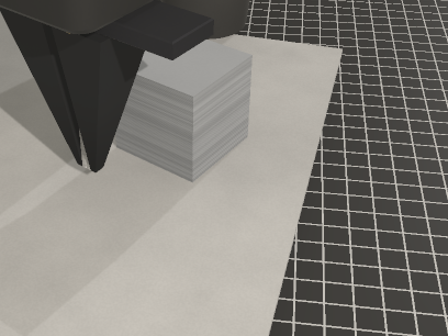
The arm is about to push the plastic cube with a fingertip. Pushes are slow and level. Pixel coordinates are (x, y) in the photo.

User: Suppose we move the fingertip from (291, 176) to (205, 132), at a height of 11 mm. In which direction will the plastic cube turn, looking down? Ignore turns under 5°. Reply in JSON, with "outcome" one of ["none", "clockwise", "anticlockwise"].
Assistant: {"outcome": "none"}
